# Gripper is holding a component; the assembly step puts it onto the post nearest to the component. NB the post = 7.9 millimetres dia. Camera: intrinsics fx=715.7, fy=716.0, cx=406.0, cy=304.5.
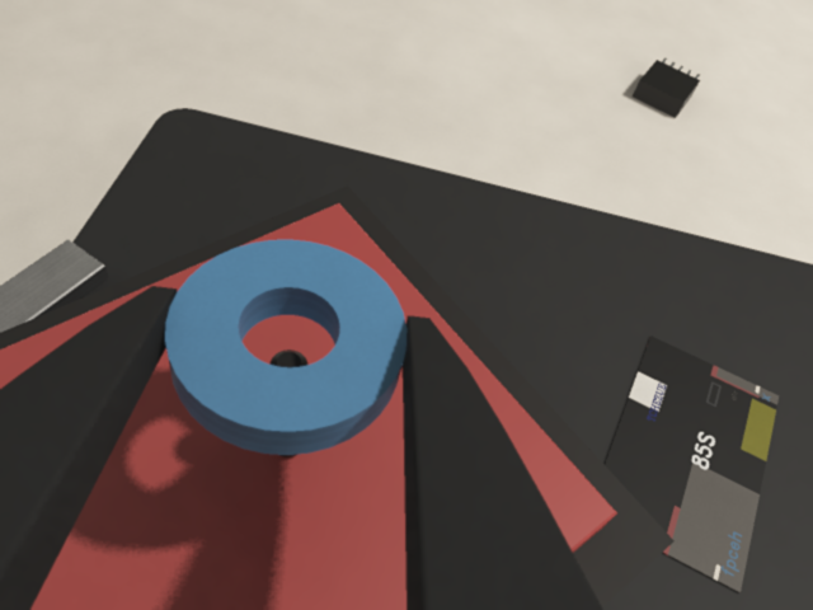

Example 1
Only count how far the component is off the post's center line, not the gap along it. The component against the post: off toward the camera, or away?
toward the camera
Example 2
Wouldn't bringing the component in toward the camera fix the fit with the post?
No
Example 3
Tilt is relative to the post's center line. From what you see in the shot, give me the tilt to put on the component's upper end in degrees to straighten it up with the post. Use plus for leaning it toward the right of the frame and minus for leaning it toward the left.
-1.5°
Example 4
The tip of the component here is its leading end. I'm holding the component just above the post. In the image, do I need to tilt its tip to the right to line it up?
Yes
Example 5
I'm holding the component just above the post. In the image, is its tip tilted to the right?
No
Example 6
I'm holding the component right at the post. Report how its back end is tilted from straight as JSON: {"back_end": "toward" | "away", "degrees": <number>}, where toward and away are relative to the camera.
{"back_end": "away", "degrees": 2.4}
